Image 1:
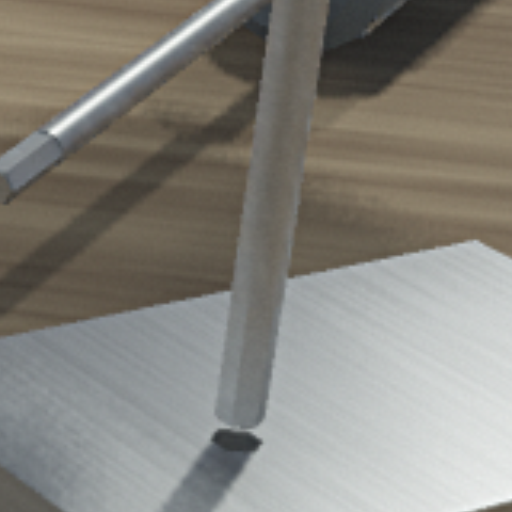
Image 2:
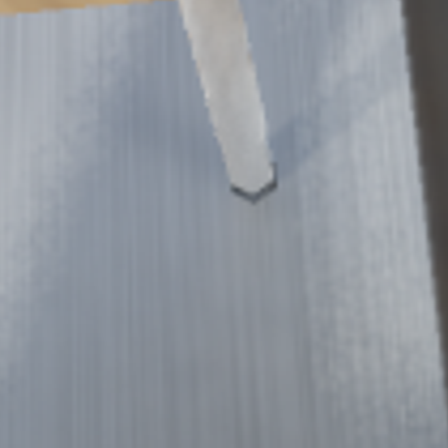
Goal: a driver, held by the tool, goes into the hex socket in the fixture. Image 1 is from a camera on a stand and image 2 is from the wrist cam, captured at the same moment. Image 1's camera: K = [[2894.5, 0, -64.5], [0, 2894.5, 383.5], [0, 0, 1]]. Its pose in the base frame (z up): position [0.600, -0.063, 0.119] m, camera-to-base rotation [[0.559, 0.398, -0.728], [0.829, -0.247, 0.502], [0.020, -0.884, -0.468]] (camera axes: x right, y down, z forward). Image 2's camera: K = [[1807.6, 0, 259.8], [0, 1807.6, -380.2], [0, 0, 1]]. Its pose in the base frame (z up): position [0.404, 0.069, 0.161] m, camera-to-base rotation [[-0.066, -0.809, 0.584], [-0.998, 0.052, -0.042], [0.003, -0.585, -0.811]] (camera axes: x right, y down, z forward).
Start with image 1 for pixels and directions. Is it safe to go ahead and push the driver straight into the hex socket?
Yes. It's lined up and straight, so guide it straight in.
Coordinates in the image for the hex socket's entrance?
(236, 440)
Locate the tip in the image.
(239, 419)
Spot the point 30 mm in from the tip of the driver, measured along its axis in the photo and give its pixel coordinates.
(294, 42)
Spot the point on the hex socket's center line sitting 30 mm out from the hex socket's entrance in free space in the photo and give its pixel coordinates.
(291, 66)
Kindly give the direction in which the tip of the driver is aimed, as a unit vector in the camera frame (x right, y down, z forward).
[-0.09, 0.90, 0.43]
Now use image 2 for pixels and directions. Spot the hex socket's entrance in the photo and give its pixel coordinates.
(253, 177)
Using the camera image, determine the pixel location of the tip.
(251, 171)
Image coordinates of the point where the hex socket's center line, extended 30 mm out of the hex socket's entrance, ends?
(218, 34)
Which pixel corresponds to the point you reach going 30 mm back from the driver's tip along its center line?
(215, 25)
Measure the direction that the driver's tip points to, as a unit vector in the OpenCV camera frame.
[0.08, 0.58, 0.81]
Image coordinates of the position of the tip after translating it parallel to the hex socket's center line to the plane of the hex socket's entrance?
(253, 178)
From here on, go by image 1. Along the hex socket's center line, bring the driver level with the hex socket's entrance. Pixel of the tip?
(236, 440)
